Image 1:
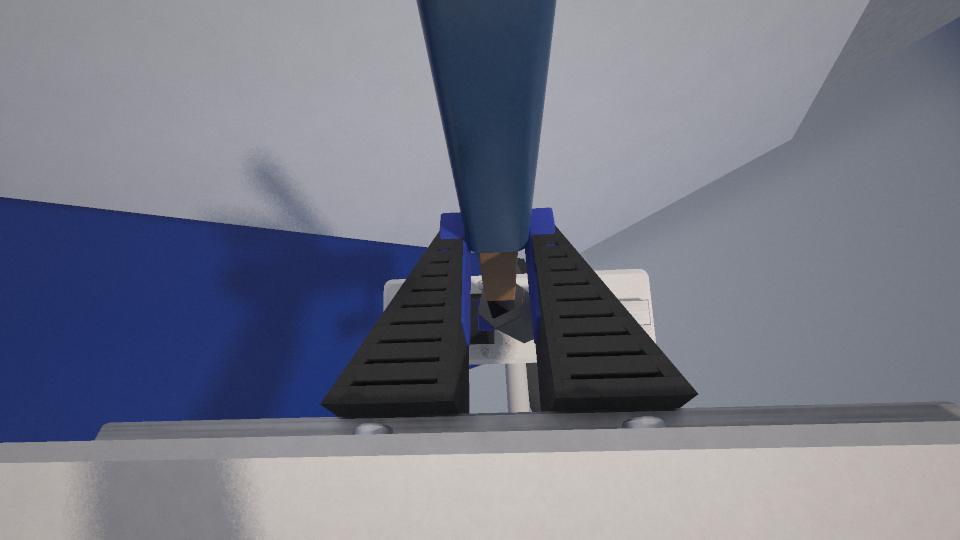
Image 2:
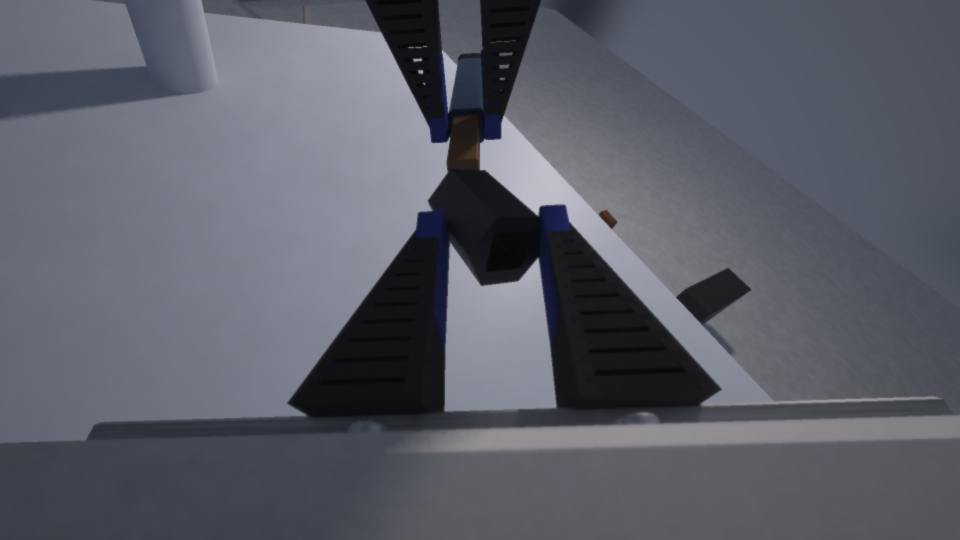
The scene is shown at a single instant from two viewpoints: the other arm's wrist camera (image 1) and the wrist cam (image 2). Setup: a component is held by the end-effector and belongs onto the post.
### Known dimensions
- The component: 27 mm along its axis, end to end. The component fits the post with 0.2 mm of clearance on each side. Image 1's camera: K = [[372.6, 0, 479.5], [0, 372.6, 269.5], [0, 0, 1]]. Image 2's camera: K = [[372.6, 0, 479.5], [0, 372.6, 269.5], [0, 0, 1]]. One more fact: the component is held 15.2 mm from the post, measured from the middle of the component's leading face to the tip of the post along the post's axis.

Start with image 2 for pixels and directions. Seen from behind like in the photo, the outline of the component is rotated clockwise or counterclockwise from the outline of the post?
clockwise
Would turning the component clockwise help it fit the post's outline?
No.
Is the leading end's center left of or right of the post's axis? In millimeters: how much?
right, 0.1 mm
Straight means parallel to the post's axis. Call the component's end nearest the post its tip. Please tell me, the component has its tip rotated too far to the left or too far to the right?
Too far to the left.
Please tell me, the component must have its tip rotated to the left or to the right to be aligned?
To the right.
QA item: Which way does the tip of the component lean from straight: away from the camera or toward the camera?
The tip leans 5° away from the camera.
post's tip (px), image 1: (499, 286)
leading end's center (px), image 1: (500, 301)
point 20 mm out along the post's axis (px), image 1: (500, 305)
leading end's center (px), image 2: (462, 200)
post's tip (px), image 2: (463, 174)
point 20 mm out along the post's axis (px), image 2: (461, 209)
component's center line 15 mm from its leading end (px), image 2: (486, 226)
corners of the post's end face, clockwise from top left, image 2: (446, 160), (478, 158), (480, 187), (449, 189)
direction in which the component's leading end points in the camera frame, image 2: [-0.42, -0.56, 0.71]
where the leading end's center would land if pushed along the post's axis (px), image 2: (463, 174)
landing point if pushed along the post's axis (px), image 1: (499, 286)
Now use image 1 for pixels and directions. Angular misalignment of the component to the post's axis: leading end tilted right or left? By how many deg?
left, 25°
